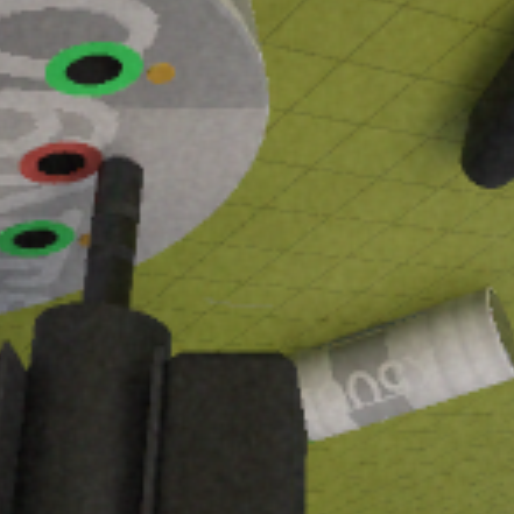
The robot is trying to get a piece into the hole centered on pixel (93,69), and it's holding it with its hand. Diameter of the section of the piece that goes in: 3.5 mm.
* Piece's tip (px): (121,164)
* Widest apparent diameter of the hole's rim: 57 px
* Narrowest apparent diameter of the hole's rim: 31 px
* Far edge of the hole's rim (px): (96,84)
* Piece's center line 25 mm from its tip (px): (88,480)
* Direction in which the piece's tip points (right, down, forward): [0.00, -0.79, 0.61]
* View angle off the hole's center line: 57.5°
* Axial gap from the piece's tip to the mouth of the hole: 0.17 cm
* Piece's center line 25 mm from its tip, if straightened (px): (173,483)
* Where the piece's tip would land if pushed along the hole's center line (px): (119,144)

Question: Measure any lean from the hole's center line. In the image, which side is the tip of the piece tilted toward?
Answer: Right

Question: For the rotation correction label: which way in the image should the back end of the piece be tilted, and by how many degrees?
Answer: Right, 13.0°

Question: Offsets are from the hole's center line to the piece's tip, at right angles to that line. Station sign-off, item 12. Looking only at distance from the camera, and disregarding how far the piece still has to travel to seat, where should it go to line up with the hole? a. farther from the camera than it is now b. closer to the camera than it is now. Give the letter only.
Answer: b

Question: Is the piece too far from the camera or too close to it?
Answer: Too far from the camera, by 11.0 mm.

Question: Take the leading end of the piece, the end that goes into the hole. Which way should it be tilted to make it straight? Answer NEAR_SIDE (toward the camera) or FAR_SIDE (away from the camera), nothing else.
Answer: NEAR_SIDE

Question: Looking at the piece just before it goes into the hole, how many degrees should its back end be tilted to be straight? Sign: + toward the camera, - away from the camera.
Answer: -3.7°
